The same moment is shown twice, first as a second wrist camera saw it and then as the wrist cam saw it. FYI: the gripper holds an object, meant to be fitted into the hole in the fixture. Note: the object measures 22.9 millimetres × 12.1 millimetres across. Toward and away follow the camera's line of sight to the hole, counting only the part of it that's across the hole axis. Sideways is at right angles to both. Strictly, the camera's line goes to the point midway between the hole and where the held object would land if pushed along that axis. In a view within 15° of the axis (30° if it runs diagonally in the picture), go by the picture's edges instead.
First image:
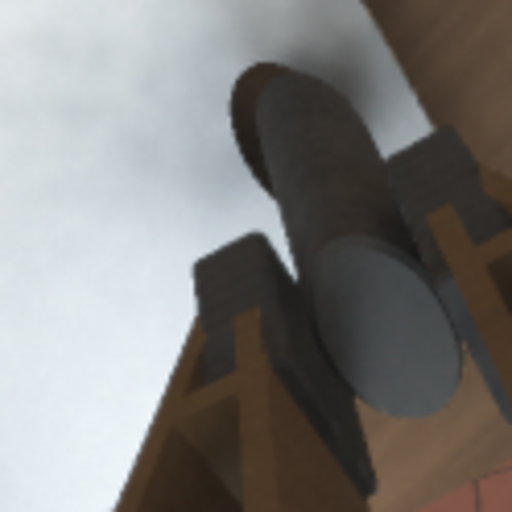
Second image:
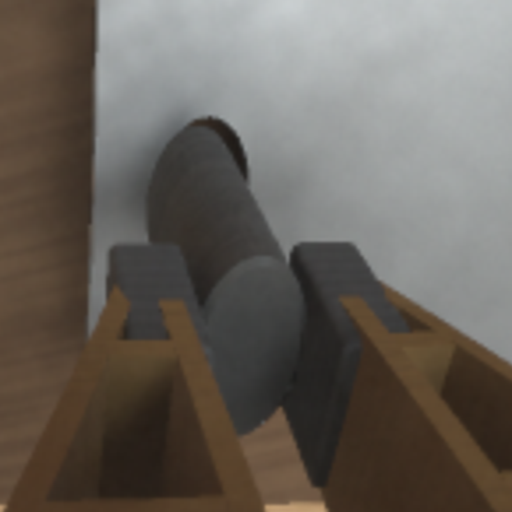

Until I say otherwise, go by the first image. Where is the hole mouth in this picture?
(298, 147)
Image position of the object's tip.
(321, 151)
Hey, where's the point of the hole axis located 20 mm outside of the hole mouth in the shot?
(332, 224)
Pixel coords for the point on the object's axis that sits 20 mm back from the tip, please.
(355, 245)
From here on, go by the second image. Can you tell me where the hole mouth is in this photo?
(202, 194)
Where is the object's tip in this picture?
(190, 202)
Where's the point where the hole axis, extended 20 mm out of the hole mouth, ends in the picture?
(223, 275)
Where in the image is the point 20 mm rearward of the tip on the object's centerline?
(219, 279)
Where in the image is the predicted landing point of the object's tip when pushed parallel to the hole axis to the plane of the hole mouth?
(187, 191)
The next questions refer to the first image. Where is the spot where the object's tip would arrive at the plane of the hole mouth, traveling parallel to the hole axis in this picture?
(315, 140)
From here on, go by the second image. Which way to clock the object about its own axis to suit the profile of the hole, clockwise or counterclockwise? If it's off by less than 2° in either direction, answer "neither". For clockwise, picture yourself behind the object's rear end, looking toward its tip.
neither
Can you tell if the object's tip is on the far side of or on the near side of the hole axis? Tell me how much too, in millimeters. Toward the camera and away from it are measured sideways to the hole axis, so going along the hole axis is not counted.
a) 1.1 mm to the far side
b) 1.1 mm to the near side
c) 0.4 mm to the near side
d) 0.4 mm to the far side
b
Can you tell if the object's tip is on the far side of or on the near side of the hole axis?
Near side
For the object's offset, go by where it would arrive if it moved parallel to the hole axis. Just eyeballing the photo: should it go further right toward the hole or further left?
It should go further right.
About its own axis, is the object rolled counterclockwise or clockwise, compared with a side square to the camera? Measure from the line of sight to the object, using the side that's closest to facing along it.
Clockwise
